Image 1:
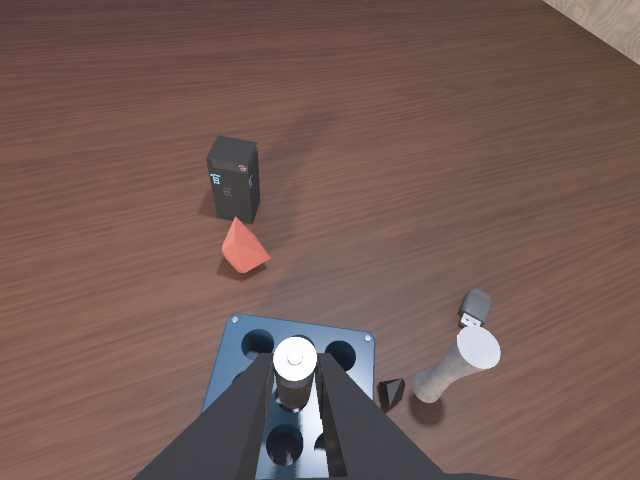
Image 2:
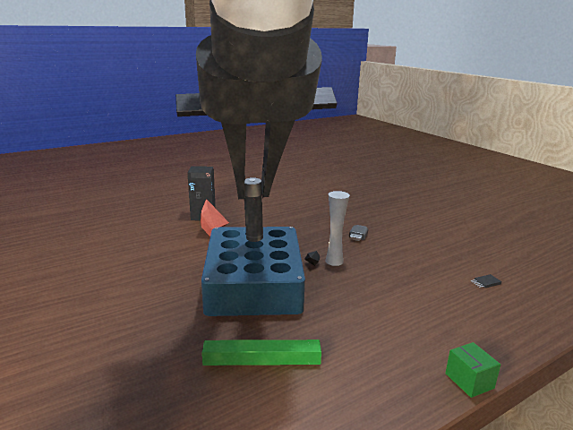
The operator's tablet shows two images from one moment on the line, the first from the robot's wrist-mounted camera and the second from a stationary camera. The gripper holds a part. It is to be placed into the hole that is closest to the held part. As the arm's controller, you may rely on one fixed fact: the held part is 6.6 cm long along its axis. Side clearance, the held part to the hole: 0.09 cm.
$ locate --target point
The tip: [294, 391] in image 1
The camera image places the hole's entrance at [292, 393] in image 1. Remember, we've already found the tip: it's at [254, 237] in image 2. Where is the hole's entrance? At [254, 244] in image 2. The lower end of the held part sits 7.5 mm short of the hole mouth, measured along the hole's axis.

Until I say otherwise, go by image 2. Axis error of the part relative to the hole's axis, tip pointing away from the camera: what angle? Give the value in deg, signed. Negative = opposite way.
+2
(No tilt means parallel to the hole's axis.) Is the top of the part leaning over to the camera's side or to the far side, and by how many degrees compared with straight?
To the camera's side, 2 degrees.
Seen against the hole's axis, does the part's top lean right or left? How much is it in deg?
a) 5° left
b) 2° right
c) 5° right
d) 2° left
d
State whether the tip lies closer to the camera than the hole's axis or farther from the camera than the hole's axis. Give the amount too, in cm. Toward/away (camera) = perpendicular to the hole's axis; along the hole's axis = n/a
0.0 cm
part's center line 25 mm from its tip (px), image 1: [294, 380]
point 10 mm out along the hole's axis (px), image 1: [293, 389]
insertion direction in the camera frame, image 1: [-0.12, 0.58, 0.80]
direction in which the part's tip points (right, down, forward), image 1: [-0.08, 0.56, 0.83]
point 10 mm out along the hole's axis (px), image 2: [254, 235]
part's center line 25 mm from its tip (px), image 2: [253, 216]
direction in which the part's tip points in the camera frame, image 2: [0.01, 0.90, 0.43]
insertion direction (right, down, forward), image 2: [-0.02, 0.92, 0.39]
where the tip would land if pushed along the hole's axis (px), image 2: [254, 244]
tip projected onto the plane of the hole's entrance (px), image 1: [293, 394]
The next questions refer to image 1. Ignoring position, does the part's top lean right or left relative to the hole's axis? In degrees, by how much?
2° left
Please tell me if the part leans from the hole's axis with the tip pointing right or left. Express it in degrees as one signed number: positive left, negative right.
-2
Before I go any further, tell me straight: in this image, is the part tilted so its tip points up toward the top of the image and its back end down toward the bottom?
Yes
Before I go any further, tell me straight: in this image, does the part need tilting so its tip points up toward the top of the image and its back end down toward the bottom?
No
